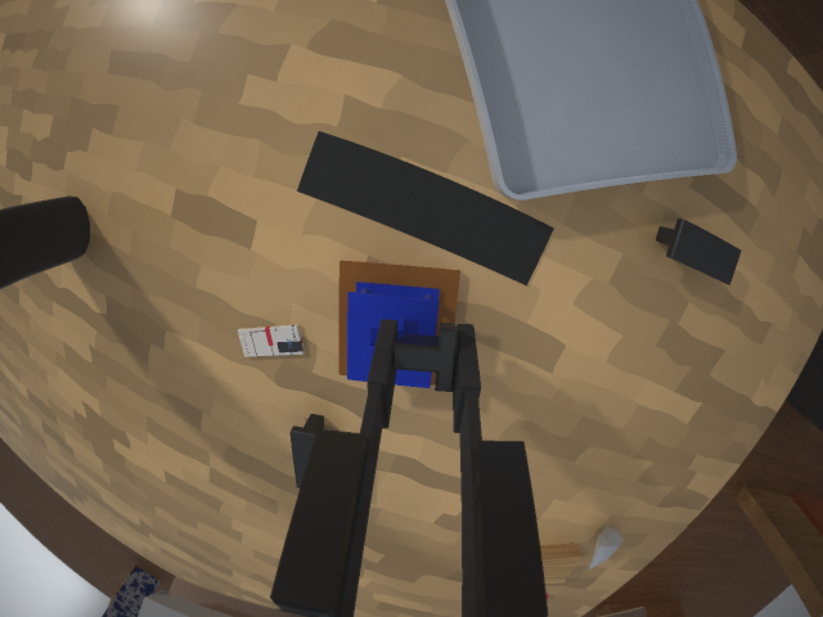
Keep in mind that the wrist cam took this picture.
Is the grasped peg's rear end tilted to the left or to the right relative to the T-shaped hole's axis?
left
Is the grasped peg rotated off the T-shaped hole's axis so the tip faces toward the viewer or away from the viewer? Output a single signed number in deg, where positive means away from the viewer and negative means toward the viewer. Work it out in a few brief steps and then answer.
Tip at (428, 344)
50 mm back along its center line: (424, 357)
If it were straight, that would be at (424, 395)
The difference has a component of 34.7 px toward the viewer
At about 2.26 px/mm, that's 34.7 / 2.26 = 15.4 mm
Its rear end leans asin(15.4 / 50) = 18° that way, so its tip points away from the viewer
Answer: 18
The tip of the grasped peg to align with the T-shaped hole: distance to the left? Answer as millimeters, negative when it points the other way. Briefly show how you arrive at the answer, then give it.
Tip at (428, 344), T-shaped hole at (394, 339)
Gap along the axis ≈ 3.4 mm
Pushed straight in, it lands at (428, 341)
Its miss has a component of 34.9 px to the right
Scale that way ≈ 1.92 px/mm
Offset = 34.9 / 1.92 = 18.2 mm
Answer: 18.2
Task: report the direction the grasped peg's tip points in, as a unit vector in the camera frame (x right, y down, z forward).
[0.08, 0.00, 1.00]
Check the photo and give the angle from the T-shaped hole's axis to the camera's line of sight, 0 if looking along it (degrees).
24
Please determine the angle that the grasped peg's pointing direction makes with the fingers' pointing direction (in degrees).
32
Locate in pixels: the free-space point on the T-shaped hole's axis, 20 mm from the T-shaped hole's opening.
(389, 355)
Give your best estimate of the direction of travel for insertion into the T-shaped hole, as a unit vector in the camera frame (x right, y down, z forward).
[0.07, -0.31, 0.95]
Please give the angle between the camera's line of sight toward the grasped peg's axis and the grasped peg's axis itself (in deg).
6
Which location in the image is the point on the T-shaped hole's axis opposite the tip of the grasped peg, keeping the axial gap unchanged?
(393, 341)
